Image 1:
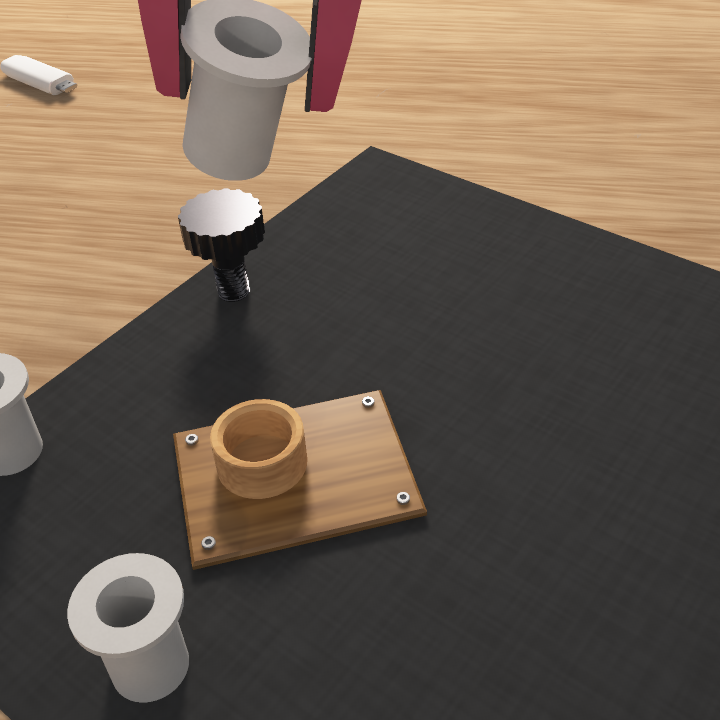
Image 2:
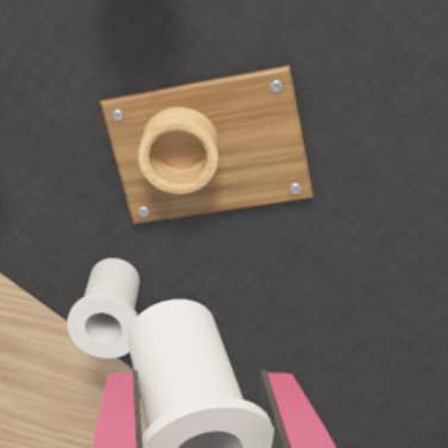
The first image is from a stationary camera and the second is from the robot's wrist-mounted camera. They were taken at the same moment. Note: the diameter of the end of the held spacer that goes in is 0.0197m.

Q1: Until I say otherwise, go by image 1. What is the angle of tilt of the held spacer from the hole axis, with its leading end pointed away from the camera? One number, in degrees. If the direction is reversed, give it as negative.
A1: 12

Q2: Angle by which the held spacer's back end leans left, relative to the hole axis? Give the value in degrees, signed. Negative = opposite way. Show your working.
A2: Leading end at (226,150)
20 mm back along its center line: (240,77)
If it were straight, that would be at (213,66)
The difference has a component of 24.9 px right
At about 4.79 px/mm, that's 24.9 / 4.79 = 5.2 mm
Its back end leans asin(5.2 / 20) = 15° that way, so its leading end points left
Answer: -15

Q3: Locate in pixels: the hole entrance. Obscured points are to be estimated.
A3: (256,432)

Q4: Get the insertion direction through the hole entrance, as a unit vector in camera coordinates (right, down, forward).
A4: [0.04, 0.73, 0.68]

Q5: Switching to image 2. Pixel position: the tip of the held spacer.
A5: (171,332)

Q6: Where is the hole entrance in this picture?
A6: (177,159)

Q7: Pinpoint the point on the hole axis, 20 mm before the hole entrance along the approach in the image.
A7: (173,186)

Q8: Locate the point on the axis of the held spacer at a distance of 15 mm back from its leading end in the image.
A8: (187,388)

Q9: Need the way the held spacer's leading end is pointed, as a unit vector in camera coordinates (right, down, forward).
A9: [-0.15, -0.48, 0.86]

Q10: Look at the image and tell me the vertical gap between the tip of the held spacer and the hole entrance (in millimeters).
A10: 92.2

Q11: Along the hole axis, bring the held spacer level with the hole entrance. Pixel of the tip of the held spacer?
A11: (189,154)

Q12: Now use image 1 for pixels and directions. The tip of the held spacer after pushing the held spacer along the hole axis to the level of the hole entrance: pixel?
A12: (270,426)

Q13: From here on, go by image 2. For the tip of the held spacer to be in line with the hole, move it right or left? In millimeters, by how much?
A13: 3.8 mm left

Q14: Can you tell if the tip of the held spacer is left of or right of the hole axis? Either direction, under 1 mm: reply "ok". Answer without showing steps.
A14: right
